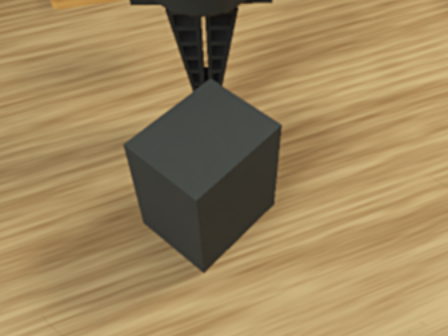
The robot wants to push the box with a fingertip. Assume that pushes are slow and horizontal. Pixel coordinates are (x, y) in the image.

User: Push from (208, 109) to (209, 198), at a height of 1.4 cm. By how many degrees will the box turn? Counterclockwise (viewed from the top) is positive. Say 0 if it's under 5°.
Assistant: -9
